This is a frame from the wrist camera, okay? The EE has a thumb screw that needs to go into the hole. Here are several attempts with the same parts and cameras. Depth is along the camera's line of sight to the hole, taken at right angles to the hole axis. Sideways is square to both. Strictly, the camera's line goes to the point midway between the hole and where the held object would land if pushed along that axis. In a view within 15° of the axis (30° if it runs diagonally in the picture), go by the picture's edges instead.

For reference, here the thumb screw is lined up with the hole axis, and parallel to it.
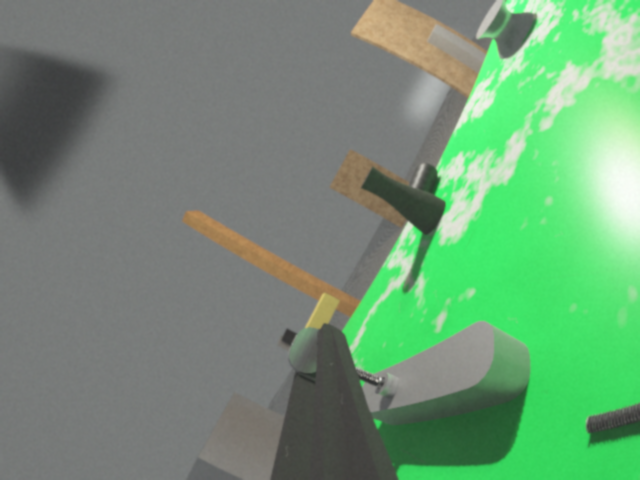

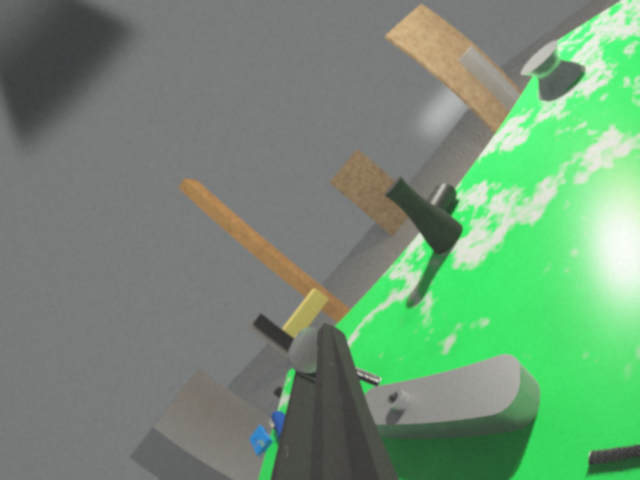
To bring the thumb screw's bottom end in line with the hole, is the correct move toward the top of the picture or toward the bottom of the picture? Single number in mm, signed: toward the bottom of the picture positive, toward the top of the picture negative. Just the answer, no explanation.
2.7

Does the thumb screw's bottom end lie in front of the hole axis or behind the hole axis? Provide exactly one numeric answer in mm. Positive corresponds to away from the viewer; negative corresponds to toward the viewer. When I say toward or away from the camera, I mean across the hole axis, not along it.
2.6

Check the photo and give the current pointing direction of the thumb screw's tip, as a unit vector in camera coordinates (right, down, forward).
[0.88, 0.48, 0.00]

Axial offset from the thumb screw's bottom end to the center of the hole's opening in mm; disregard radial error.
10.1 mm

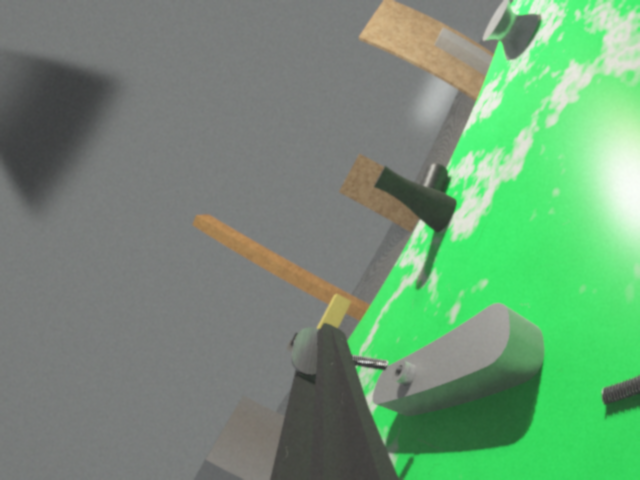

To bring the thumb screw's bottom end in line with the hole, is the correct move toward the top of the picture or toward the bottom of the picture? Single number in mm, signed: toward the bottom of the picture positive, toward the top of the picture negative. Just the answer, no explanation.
-0.1

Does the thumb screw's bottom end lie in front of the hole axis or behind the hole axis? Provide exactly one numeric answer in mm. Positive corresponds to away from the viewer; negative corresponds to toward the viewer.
0.1

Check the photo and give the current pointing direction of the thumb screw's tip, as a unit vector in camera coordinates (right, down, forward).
[0.96, 0.27, 0.09]

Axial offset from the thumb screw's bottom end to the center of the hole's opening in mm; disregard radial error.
7.0 mm

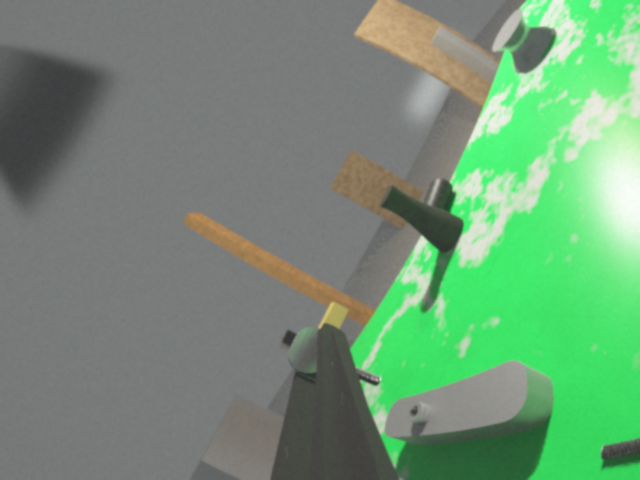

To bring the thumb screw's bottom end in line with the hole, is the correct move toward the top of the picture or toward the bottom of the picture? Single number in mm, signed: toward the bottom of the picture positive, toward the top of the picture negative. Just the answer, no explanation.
7.3

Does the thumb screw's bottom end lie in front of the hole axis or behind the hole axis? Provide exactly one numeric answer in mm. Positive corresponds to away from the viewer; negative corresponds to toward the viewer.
0.4

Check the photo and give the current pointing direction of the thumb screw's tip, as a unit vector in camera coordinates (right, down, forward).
[0.88, 0.48, 0.01]

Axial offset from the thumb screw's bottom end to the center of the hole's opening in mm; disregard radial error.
24.2 mm

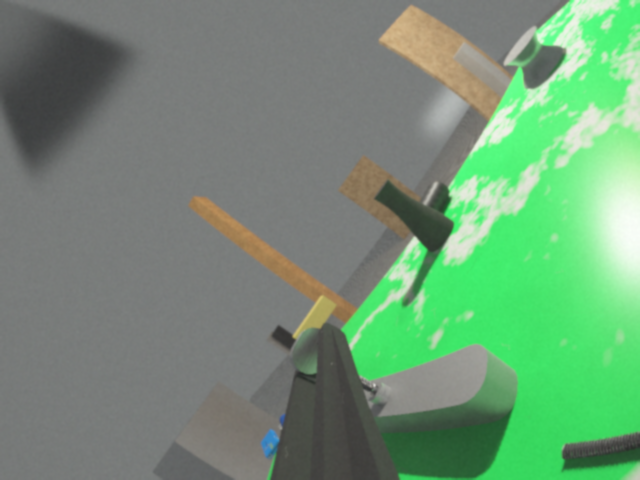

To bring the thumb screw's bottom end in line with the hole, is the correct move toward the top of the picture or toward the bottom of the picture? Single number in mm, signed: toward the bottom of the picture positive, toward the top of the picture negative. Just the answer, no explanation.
0.7

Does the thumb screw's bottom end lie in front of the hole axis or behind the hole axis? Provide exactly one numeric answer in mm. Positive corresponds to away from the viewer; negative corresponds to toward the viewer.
-1.5

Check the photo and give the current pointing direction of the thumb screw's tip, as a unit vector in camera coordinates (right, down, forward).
[0.79, 0.61, 0.09]

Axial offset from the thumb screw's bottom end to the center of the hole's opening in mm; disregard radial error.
3.1 mm
